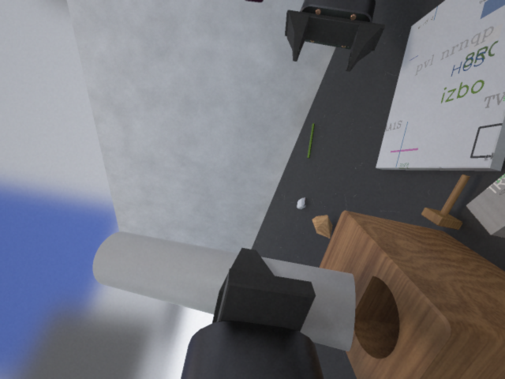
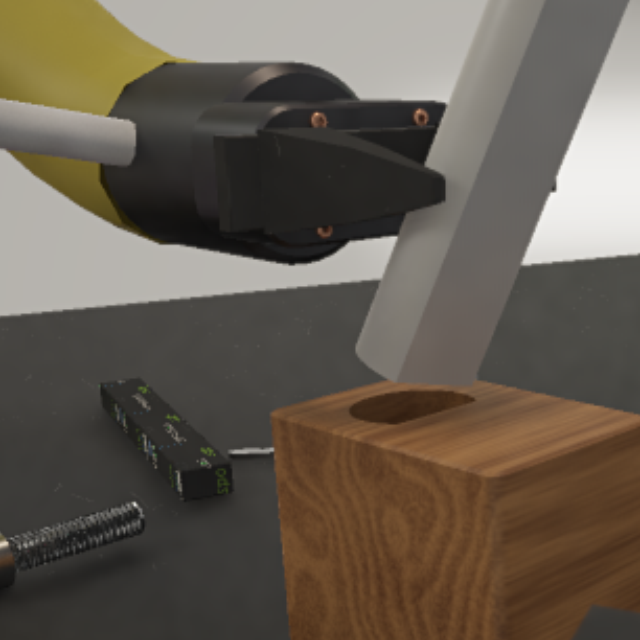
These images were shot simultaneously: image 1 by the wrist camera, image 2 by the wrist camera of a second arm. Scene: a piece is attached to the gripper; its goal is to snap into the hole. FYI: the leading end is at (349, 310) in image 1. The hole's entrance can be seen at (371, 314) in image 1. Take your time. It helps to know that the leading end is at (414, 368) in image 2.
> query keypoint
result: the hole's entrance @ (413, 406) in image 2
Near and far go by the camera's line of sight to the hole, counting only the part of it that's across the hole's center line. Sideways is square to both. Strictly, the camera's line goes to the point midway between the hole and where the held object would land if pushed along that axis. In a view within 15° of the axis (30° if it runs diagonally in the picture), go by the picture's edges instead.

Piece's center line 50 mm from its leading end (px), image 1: (246, 286)
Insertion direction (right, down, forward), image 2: [0.02, 0.97, 0.23]
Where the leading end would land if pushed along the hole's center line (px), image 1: (370, 313)
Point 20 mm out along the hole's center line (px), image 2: (408, 332)
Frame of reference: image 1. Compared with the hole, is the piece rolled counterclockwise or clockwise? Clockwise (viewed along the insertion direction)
Clockwise
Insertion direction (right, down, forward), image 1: [0.97, 0.21, 0.12]
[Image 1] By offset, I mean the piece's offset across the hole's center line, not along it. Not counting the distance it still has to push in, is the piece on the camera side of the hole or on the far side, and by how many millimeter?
On the far side, 1.0 mm.
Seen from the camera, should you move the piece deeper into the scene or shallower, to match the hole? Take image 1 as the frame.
Shallower
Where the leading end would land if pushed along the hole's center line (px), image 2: (416, 406)
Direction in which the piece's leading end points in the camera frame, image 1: [0.95, 0.10, -0.28]
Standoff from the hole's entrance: 10.5 mm
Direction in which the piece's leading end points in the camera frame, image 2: [-0.39, 0.88, 0.25]
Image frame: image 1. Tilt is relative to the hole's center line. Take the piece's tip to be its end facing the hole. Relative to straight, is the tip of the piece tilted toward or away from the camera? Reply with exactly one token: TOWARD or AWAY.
TOWARD
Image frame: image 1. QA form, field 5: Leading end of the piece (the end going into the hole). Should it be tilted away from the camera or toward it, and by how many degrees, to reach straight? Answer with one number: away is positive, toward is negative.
23.9°
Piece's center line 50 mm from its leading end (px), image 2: (483, 194)
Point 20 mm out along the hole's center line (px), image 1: (331, 307)
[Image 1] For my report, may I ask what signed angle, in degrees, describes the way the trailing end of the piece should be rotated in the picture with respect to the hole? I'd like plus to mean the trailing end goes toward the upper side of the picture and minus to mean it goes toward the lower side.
-3.9°
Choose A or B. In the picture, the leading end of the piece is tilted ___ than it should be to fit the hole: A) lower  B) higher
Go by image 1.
A
